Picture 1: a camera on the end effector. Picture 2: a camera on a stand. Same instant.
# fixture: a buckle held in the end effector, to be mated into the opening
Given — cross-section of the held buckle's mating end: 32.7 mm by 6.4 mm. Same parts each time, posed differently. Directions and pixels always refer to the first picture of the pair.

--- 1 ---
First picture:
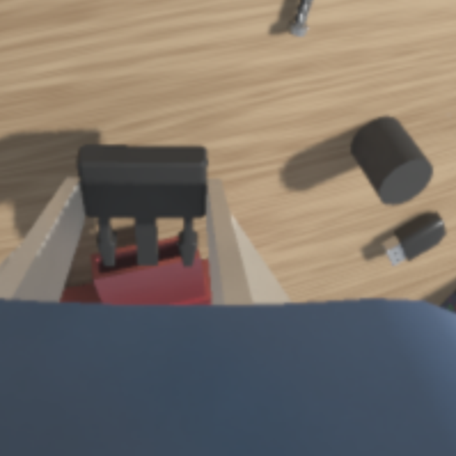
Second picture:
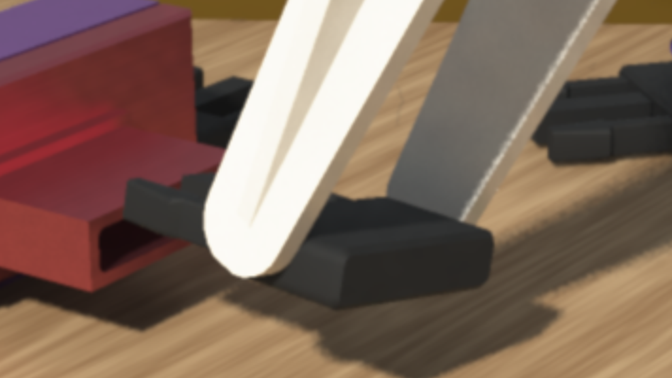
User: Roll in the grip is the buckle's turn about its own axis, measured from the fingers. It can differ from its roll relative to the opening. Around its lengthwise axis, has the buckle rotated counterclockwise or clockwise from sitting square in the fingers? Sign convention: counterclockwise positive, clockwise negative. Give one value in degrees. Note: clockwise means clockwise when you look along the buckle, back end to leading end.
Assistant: 0.0
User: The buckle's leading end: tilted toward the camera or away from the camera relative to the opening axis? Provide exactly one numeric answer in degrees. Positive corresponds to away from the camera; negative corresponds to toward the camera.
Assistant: -1.2
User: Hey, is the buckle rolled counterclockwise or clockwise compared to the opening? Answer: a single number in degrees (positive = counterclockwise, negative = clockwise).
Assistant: -11.8
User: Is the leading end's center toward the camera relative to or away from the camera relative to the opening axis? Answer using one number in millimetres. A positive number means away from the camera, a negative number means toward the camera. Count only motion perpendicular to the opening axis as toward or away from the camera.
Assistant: -6.4
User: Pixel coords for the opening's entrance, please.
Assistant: x=144, y=256
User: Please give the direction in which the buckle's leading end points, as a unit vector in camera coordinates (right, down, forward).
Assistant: [0.00, 0.82, 0.57]

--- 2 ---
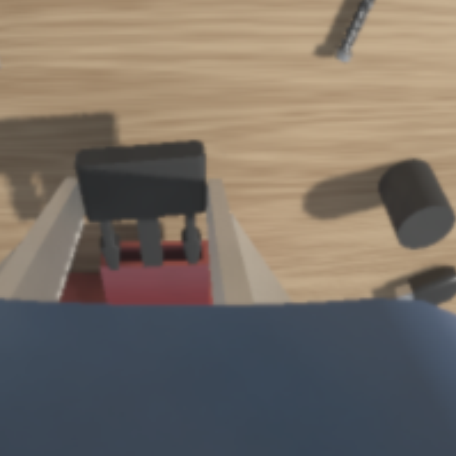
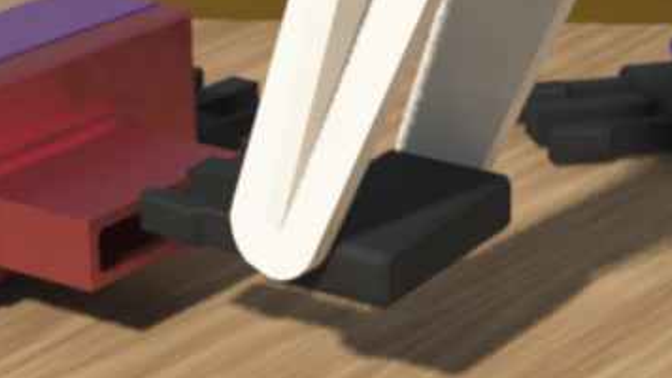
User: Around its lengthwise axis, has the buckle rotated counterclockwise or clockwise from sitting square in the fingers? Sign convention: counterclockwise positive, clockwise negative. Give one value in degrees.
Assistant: 4.3
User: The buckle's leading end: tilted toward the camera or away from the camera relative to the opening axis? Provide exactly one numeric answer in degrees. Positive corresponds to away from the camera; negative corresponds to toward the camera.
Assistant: -0.9
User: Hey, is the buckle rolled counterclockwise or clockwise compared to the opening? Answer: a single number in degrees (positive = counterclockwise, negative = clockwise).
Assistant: 2.5
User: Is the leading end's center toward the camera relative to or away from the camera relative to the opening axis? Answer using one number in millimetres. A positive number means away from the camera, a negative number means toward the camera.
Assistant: -8.0
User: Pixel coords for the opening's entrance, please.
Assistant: x=154, y=253
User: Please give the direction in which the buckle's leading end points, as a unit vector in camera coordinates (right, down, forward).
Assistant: [0.05, 0.83, 0.56]

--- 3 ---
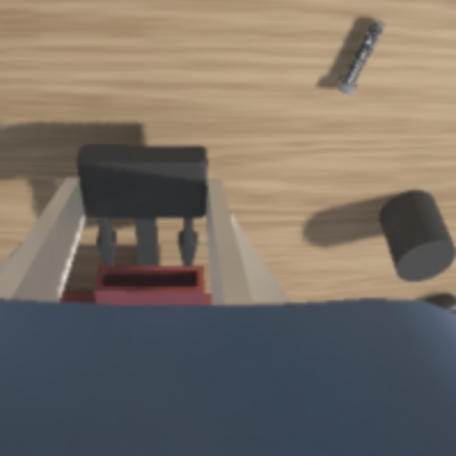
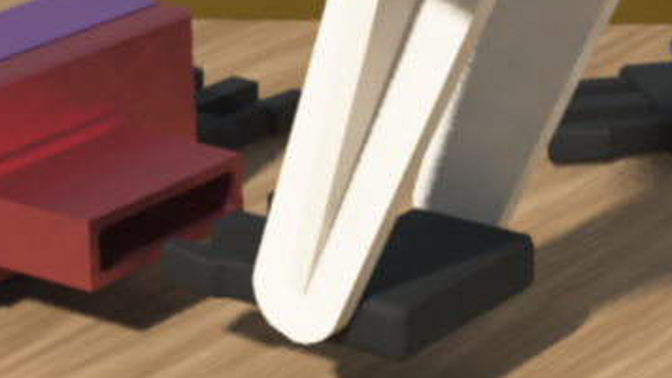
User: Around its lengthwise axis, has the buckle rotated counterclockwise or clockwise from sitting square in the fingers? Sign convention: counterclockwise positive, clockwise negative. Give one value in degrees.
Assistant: 0.0
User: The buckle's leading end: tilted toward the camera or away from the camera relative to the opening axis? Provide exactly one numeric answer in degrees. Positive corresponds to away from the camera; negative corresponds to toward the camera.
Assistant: 0.0
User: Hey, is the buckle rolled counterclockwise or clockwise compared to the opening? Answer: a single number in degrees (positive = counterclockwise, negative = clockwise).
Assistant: 0.0
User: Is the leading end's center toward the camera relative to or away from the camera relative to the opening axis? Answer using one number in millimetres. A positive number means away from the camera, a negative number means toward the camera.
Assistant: 0.0
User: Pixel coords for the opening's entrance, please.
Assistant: x=149, y=278
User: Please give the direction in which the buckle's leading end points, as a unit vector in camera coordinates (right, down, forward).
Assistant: [0.00, 0.82, 0.57]

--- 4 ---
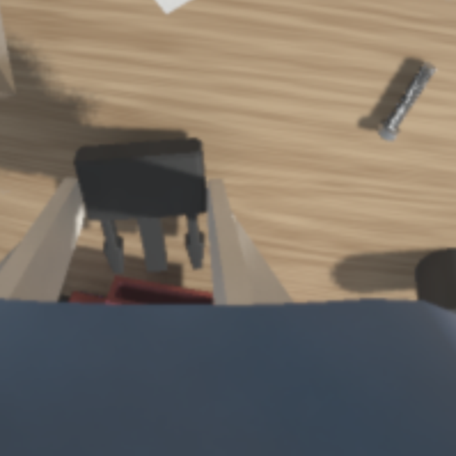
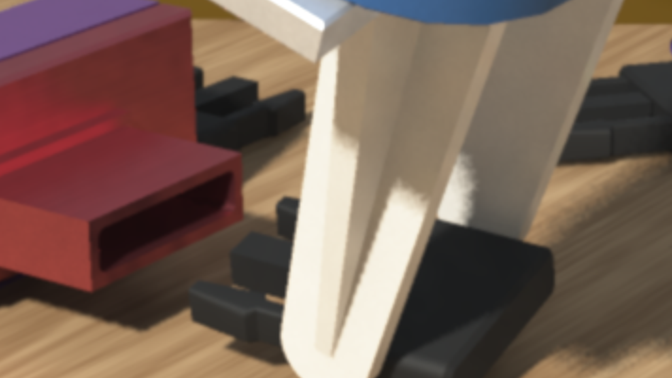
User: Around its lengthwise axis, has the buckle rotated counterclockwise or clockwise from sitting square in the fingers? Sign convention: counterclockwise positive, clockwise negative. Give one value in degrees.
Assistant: -0.3
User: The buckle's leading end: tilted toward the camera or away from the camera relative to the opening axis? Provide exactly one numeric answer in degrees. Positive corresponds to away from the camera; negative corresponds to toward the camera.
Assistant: -5.9
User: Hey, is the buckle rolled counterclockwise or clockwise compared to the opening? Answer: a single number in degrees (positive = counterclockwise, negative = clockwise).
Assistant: 12.0
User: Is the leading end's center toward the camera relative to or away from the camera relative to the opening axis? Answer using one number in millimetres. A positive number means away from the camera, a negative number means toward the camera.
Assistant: 5.2
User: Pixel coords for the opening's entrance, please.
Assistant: x=163, y=298
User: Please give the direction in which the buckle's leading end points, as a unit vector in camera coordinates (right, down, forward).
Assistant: [0.10, 0.87, 0.49]

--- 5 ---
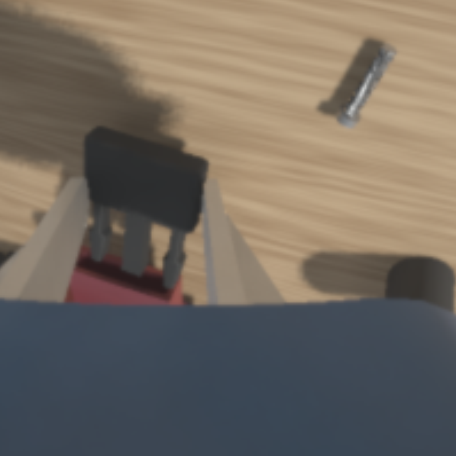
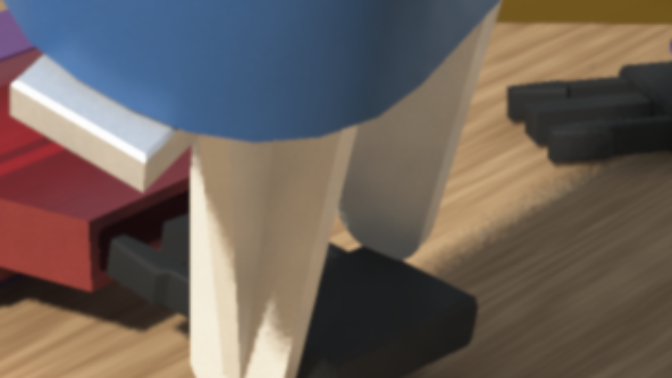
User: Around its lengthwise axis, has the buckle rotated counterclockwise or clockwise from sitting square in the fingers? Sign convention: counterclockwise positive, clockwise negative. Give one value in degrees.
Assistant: -22.0
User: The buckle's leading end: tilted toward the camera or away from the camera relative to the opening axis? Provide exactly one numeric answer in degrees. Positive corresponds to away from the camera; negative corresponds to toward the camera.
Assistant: -7.9
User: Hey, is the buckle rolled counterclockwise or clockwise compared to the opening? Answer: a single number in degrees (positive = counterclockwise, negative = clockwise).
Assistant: -2.4
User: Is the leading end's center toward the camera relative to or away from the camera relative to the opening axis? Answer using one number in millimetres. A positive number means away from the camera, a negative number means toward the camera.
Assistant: -2.5
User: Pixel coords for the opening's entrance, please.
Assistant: x=123, y=272
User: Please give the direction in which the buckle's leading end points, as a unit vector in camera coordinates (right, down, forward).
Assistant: [-0.11, 0.89, 0.43]

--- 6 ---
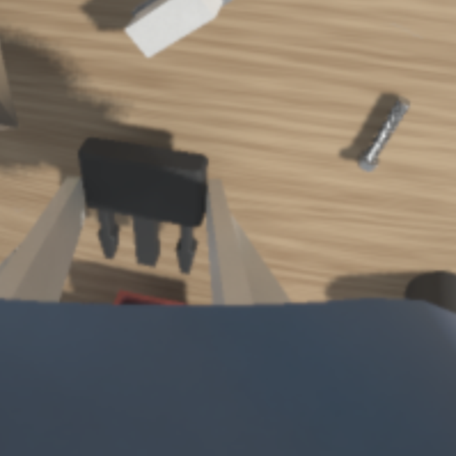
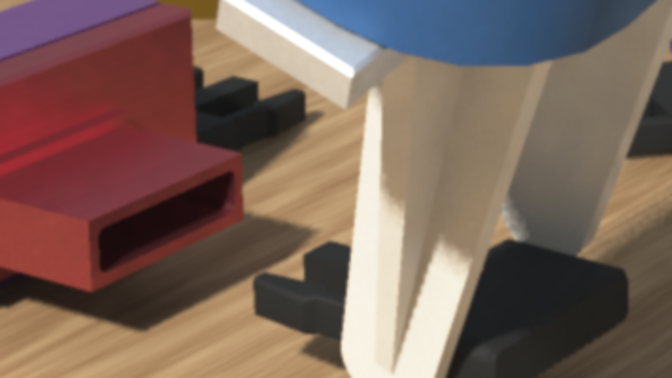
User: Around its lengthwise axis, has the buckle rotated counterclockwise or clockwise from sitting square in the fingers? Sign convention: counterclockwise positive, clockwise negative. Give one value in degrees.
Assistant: -13.2
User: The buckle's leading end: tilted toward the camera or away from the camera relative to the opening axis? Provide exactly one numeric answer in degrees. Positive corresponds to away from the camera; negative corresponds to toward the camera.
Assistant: 0.9
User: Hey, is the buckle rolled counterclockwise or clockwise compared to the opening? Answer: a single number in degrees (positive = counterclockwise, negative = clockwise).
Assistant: 1.9
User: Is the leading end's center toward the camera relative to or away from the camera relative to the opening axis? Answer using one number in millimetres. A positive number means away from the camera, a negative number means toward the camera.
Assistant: 5.0
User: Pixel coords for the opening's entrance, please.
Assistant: x=163, y=312
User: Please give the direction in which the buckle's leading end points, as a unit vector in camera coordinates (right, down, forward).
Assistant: [0.00, 0.82, 0.57]
